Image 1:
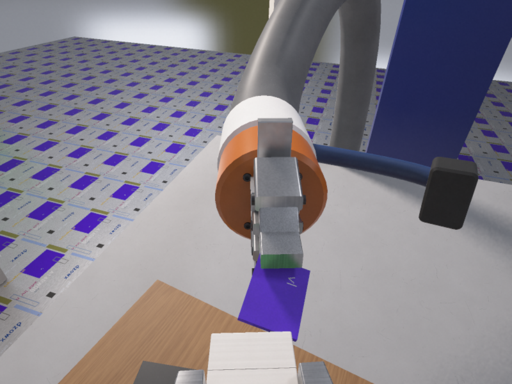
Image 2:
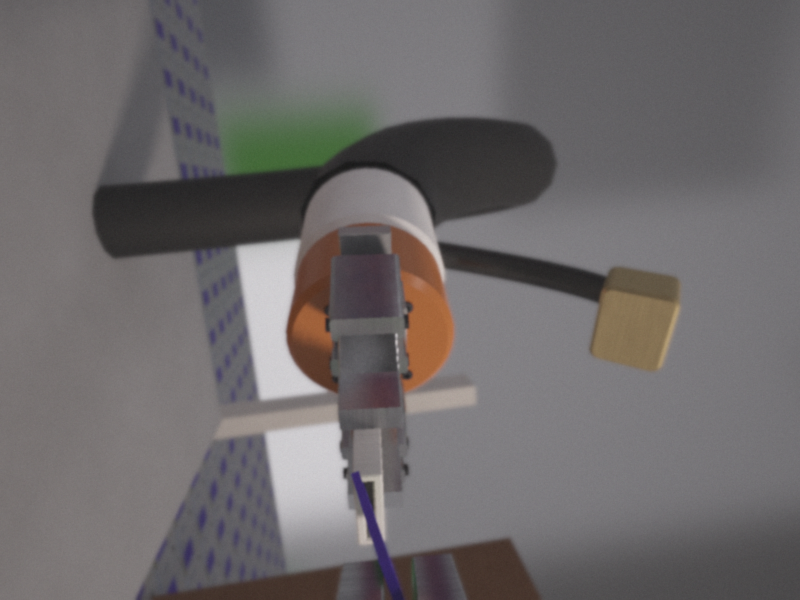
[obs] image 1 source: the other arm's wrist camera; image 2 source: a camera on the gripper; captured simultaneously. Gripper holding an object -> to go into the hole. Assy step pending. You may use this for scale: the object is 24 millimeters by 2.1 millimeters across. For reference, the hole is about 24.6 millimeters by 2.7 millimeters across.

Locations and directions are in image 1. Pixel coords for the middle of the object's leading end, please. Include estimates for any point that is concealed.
[266, 330]
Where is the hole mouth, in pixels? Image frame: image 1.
[251, 338]
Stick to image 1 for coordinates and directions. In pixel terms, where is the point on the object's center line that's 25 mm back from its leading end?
[281, 275]
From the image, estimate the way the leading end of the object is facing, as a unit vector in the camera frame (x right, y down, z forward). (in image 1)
[-0.28, 0.66, -0.70]
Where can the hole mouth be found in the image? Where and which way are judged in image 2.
[369, 512]
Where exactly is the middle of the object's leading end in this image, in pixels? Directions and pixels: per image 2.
[368, 509]
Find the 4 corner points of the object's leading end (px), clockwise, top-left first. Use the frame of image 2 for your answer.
[350, 473], [358, 470], [385, 543], [377, 546]
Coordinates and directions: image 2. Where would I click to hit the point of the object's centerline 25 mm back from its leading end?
[392, 581]
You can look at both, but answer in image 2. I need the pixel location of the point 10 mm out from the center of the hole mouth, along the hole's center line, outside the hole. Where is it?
[369, 547]
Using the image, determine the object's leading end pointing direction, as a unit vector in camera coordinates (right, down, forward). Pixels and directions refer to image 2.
[-0.26, -0.22, 0.94]
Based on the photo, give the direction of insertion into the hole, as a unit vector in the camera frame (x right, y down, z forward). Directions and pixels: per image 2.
[-0.06, -0.52, 0.85]
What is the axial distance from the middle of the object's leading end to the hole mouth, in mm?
3 mm
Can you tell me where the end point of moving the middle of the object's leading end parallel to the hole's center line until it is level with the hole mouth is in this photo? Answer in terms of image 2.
[368, 498]
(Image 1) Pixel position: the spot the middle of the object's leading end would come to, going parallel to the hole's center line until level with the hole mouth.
[267, 338]
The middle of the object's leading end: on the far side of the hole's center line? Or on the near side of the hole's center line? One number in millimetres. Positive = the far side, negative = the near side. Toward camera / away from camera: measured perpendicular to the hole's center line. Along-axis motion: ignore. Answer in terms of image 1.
0
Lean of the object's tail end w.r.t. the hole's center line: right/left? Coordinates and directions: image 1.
Right
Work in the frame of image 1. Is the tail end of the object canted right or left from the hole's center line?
Right
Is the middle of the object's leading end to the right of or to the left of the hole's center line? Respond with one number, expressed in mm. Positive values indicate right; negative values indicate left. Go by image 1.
6
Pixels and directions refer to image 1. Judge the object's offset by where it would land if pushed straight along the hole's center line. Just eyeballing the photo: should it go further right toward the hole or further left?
It should go further left.
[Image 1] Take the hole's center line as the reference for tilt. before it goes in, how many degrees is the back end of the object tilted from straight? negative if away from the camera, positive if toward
+12.2°
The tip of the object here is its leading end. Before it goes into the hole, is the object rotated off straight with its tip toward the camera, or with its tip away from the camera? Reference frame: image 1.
It's rotated with its tip away from the camera.
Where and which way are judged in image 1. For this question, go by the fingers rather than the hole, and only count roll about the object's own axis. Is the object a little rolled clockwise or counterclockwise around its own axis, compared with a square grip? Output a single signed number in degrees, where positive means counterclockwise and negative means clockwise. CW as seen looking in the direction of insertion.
14.3
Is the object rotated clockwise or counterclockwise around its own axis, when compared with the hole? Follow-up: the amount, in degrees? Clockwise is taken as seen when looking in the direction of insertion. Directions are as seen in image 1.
Counterclockwise, 12.7°
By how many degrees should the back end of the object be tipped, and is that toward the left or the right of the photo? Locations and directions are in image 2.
11.6°, toward the left.
